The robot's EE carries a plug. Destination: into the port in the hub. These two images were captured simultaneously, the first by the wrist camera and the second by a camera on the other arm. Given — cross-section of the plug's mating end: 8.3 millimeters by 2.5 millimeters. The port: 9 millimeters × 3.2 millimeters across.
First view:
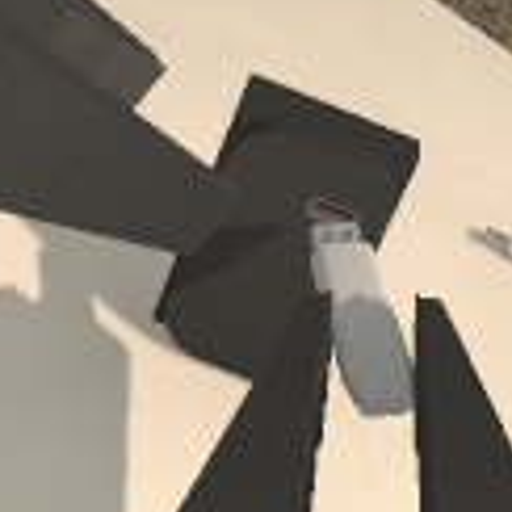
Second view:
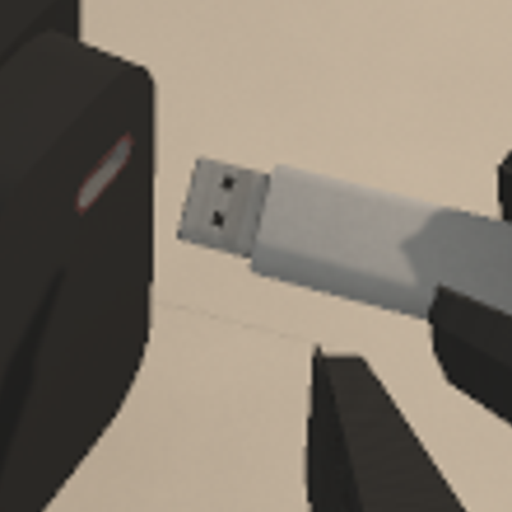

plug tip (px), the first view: (333, 228)
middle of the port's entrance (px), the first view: (333, 214)
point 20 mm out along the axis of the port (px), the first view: (326, 268)
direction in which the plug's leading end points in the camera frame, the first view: [-0.15, -0.46, 0.87]
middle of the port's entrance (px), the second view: (104, 173)
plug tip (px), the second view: (187, 197)
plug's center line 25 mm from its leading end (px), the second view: (459, 269)
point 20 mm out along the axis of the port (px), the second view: (293, 257)
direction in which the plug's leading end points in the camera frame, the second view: [-0.95, -0.22, 0.22]
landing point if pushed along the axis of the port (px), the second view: (103, 160)
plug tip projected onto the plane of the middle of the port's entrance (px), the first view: (336, 206)

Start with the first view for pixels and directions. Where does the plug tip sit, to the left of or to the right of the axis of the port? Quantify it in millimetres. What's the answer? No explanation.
right, 0.3 mm

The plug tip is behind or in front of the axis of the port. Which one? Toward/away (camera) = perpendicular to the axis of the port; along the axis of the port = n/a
in front

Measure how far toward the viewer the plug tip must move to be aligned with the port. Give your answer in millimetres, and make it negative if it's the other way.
-1.7

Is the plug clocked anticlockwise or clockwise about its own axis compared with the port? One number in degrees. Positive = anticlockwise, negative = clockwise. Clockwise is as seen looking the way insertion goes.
21

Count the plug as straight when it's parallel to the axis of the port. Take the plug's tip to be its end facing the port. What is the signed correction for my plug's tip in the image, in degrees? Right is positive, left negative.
15°

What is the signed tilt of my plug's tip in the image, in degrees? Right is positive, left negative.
-15°

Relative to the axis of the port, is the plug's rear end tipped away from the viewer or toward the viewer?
away
